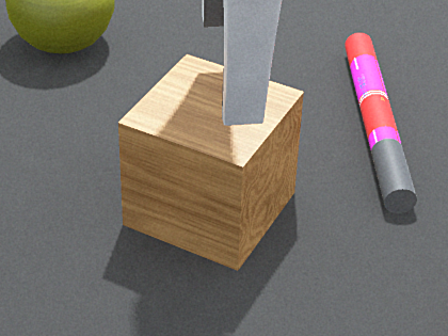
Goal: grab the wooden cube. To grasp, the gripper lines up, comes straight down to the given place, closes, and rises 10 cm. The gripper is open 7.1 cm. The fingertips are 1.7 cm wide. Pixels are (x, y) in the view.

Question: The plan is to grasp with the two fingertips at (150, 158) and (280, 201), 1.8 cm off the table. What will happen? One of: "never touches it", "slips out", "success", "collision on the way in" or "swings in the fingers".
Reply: success
